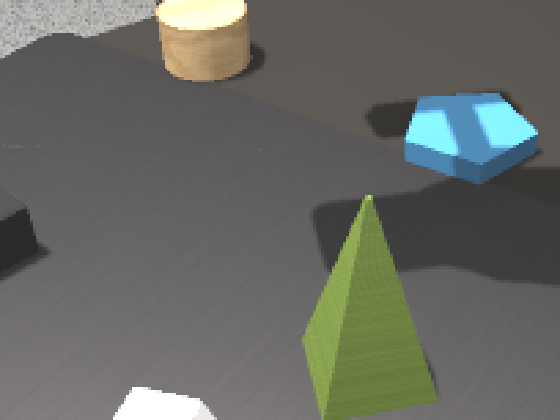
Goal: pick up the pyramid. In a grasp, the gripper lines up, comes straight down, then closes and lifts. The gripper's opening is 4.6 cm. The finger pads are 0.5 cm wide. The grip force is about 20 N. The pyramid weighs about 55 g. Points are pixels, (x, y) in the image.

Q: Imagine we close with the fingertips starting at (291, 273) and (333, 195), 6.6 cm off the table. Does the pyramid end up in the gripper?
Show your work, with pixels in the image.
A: Way in: clear.
Between the pads: nothing. They close 1.0 cm to the side of it.
Answer: No
